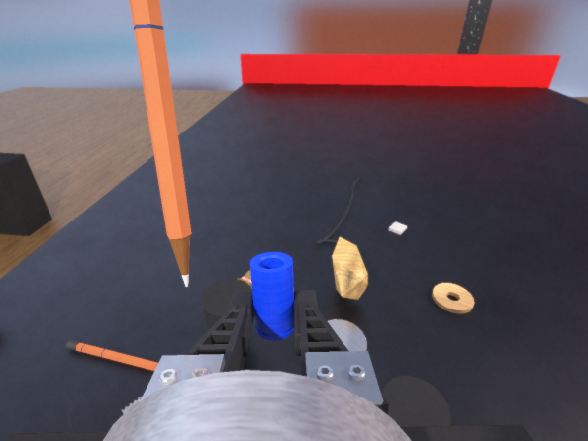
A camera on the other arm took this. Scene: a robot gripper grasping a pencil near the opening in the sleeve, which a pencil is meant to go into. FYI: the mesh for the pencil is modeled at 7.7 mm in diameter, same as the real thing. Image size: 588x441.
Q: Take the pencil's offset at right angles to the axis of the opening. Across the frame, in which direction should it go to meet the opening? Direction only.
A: right

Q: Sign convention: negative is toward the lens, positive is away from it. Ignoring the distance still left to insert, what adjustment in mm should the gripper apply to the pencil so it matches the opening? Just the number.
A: 14.6

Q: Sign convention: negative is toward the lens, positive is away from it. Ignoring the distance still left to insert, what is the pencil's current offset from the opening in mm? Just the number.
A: -14.6
